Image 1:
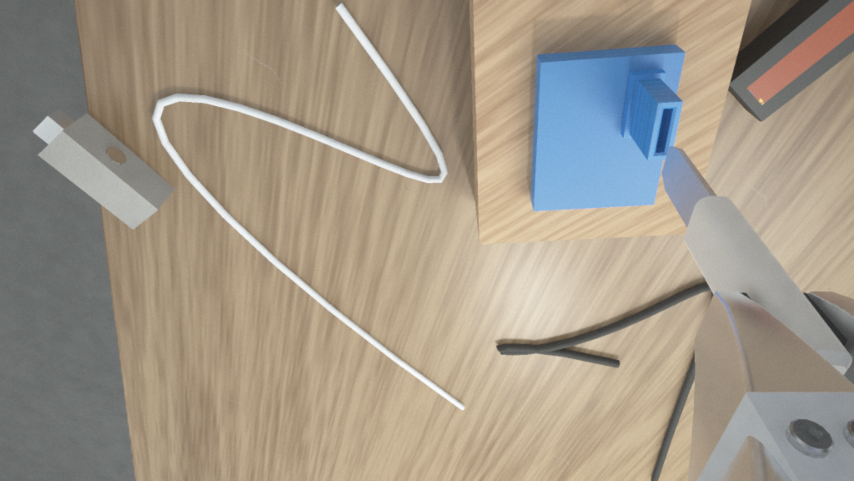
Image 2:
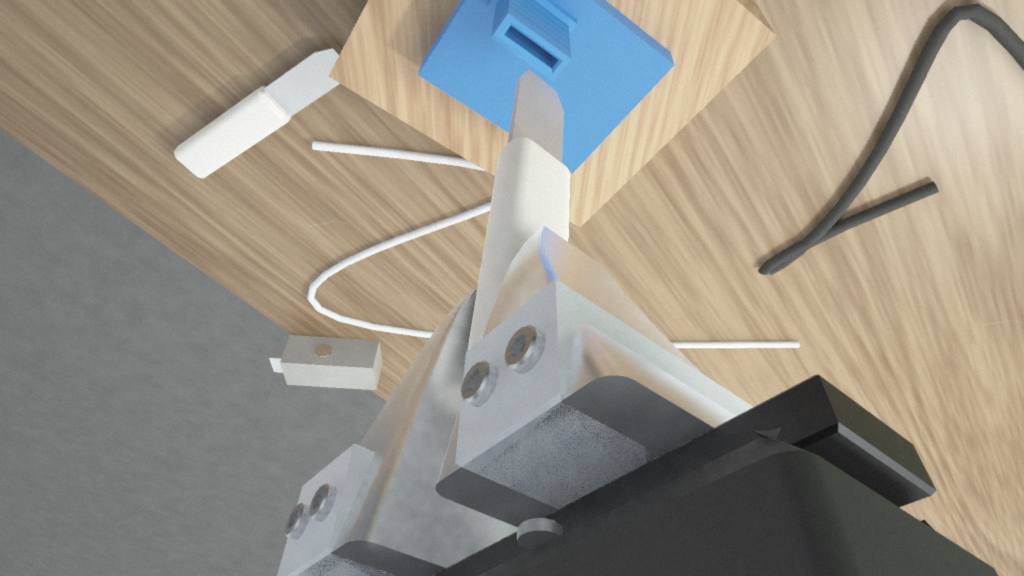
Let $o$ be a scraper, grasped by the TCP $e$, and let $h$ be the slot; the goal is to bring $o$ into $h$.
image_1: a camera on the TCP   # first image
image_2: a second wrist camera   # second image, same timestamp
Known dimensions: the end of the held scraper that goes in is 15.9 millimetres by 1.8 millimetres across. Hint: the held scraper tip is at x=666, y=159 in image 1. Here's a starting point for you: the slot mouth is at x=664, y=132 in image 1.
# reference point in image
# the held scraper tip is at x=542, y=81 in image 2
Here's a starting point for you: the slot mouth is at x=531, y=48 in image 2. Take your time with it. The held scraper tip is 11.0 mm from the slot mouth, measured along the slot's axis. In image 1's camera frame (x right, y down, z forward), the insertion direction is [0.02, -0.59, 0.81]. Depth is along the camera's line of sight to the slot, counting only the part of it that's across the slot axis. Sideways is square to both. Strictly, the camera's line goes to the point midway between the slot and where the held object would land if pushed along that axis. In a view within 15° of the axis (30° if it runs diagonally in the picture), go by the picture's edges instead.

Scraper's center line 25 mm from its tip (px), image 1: x=689, y=194
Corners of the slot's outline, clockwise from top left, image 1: x=664, y=109, x=674, y=109, x=665, y=153, x=655, y=153
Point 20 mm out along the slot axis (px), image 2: x=530, y=80
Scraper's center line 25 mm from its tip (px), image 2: x=537, y=130
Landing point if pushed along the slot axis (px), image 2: x=542, y=64
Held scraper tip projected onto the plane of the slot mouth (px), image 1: x=656, y=145

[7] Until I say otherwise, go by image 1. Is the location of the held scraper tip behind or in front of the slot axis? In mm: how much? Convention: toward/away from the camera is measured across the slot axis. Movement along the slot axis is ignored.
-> 2.8 mm behind

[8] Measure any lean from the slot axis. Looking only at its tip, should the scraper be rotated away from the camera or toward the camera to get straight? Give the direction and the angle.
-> Toward the camera, 3°

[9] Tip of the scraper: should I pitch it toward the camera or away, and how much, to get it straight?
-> Toward, 3°

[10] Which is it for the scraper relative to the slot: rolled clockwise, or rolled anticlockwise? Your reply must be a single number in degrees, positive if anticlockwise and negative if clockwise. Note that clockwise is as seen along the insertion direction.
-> -5

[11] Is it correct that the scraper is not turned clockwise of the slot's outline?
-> No

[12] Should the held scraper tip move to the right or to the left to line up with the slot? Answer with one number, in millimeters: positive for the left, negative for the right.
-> -5.1

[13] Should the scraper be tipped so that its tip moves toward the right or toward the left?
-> Its tip should move toward the left.

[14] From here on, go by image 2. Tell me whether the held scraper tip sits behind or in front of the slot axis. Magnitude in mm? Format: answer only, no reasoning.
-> 4.9 mm behind
